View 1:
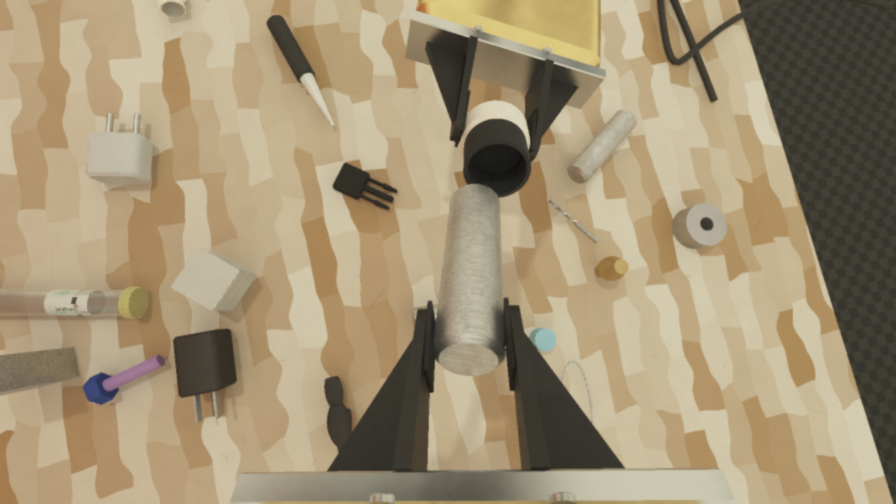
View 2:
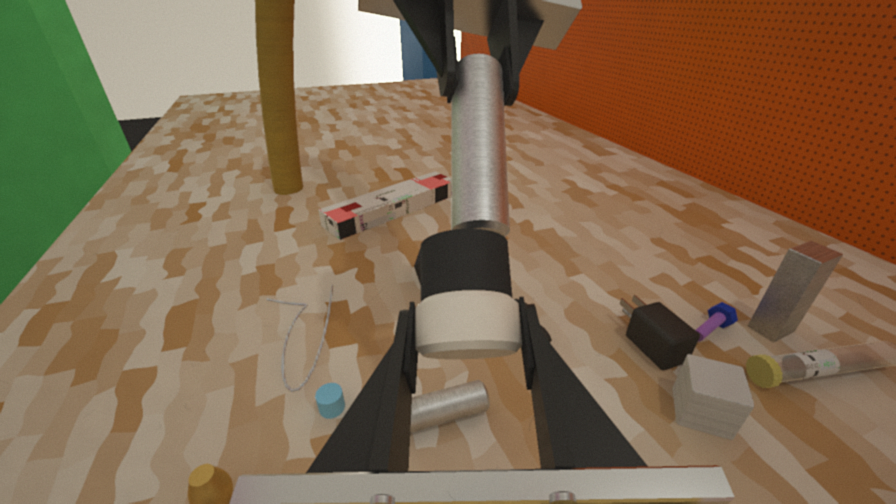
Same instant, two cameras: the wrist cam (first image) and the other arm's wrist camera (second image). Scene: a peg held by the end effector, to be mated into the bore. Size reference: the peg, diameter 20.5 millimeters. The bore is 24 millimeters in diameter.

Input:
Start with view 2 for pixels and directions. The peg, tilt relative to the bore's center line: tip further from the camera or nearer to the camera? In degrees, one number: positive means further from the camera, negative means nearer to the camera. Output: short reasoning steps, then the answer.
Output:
Tip at (480, 237)
50 mm back along its center line: (477, 117)
If it were straight, that would be at (473, 118)
The difference has a component of 0.7 px nearer to the camera
At about 1.68 px/mm, that's 0.7 / 1.68 = 0.4 mm
Its tail end leans asin(0.4 / 50) = 0° that way
Final answer: 0
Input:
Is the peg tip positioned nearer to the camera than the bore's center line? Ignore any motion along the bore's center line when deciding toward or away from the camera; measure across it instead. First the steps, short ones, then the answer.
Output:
View 2: tip at (480, 237), bore at (464, 245)
View 1: tip at (474, 202), bore at (496, 170)
Let g be the gap along the axis, d the offset away from view 2's camera, and s the offset to the right in view 2
s ≈ 5.6 mm
In view 2 it looks 2.8 mm out along the axis: 0.93 g - 0.36 d + 0.01 s = 2.8
In view 1 it looks 11.7 mm out along the axis: 0.55 g + 0.77 d - 0.34 s = 11.7
Solving: g = 7.7 mm, d = 12.2 mm
Final answer: no
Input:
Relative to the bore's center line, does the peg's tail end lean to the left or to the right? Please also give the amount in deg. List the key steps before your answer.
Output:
Tip at (480, 237)
50 mm back along its center line: (477, 117)
If it were straight, that would be at (473, 118)
The difference has a component of 4.7 px to the right
At about 2.57 px/mm, that's 4.7 / 2.57 = 1.8 mm
Its tail end leans asin(1.8 / 50) = 2° that way, so its tip points to the left
Final answer: 2° right
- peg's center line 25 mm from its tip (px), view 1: (473, 243)
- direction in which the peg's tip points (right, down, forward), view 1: [0.07, -0.68, 0.73]
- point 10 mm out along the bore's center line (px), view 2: (462, 217)
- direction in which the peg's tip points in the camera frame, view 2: [-0.01, 0.94, -0.34]
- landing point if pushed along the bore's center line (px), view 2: (481, 257)
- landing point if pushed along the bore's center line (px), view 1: (474, 191)
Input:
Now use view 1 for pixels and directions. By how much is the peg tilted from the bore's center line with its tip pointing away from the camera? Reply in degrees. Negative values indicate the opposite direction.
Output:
1
